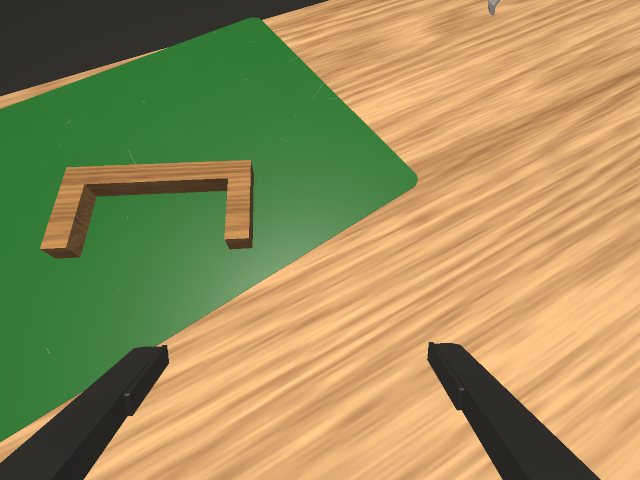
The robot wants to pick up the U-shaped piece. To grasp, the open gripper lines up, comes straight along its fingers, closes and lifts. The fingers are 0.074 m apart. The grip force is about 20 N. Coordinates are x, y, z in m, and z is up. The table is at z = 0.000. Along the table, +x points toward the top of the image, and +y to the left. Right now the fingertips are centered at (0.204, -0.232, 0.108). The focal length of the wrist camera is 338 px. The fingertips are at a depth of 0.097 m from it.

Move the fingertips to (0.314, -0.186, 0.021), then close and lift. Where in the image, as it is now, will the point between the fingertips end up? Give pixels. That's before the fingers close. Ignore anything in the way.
(236, 197)

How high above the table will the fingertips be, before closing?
0.021 m

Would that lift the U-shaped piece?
No
